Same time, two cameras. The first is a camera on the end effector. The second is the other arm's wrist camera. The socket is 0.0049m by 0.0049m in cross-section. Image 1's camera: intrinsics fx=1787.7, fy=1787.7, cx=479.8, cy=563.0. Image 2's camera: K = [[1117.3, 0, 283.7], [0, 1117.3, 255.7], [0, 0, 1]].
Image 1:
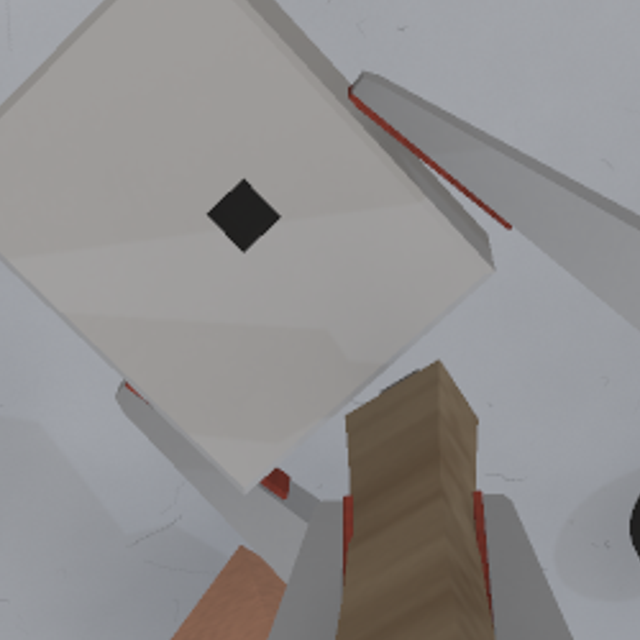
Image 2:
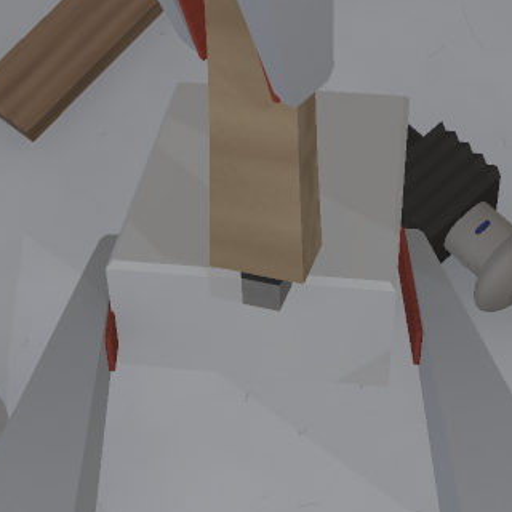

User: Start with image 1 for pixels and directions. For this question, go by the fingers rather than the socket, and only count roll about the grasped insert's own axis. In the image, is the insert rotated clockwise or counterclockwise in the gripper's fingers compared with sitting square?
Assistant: counterclockwise
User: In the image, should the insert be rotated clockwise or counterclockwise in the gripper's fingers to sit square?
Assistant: clockwise
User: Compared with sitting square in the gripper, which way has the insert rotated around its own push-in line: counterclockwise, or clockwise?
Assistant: It has rotated counterclockwise, by 30 degrees.
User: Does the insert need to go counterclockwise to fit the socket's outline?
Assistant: Yes
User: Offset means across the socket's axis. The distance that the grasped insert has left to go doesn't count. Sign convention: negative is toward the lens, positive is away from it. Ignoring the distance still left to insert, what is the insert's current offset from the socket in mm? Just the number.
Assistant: 15
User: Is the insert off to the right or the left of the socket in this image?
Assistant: The right
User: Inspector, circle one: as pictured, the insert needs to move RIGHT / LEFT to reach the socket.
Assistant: Left
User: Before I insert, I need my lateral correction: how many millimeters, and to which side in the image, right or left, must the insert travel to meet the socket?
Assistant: 17 mm, left
